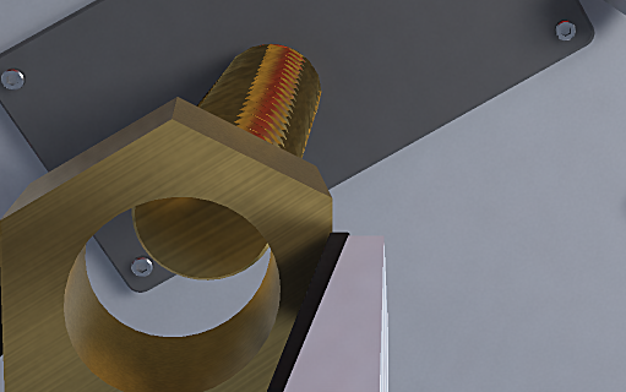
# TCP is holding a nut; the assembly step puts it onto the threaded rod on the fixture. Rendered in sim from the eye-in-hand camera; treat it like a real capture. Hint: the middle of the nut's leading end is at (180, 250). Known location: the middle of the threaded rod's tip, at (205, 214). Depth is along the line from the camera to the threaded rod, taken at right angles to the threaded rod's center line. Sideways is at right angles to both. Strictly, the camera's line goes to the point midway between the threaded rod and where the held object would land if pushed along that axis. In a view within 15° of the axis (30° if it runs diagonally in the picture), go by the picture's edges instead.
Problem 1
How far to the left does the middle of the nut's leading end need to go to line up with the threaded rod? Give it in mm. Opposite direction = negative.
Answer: -0.5
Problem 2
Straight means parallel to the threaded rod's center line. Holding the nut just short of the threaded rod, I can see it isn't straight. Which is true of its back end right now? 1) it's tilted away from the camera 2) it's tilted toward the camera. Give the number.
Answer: 2
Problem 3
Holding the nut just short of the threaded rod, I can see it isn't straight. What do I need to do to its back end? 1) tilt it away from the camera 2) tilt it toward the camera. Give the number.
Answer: 1
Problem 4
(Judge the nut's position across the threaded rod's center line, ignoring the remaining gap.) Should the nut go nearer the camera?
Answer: No
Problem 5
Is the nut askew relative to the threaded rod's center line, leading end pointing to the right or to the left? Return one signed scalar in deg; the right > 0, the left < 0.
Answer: -6
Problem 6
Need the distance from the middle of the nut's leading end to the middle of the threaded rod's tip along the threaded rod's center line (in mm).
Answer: 13.6 mm
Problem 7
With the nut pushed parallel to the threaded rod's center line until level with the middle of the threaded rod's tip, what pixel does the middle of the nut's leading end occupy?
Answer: (203, 208)
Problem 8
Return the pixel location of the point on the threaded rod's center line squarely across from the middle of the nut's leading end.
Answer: (182, 257)
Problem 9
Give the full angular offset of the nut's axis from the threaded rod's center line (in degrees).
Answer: 13 degrees
